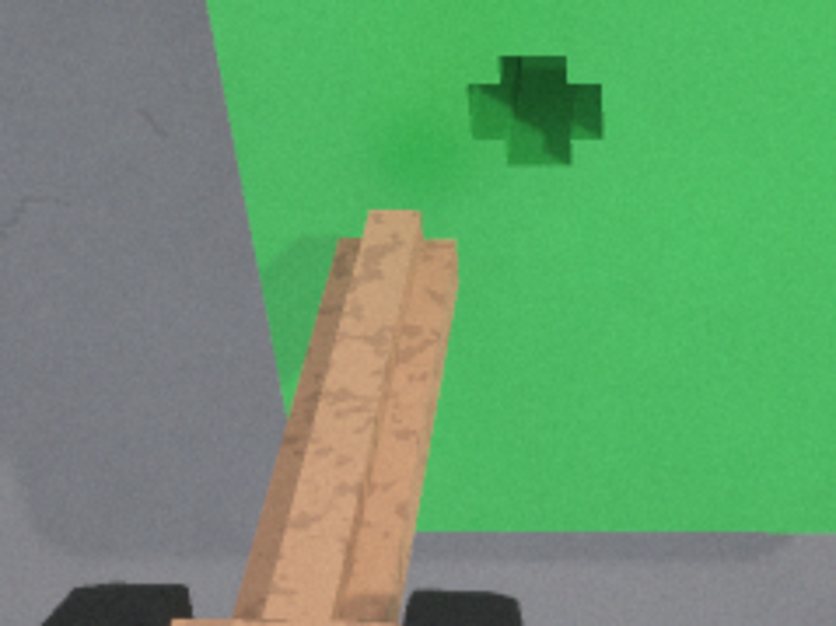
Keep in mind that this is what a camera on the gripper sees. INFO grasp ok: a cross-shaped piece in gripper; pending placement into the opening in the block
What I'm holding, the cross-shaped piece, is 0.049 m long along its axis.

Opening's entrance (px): (535,112)
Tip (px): (400,254)
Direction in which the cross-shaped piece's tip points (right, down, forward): [0.03, -0.54, 0.84]
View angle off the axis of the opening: 34°
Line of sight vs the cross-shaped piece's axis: 36°
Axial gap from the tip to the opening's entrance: 0.005 m
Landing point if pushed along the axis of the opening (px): (410,207)

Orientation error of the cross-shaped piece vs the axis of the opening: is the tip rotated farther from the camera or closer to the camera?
Farther

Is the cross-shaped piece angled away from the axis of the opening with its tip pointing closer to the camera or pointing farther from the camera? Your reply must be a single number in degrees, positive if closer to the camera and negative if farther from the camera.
-4

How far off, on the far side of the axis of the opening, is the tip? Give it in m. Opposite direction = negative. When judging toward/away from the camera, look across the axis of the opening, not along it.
0.009

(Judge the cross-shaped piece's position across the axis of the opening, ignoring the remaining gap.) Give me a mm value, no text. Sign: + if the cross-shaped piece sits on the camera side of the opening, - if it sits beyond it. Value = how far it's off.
-9

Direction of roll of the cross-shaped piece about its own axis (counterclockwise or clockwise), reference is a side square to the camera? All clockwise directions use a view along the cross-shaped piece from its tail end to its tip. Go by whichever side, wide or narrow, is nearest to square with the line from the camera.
Counterclockwise
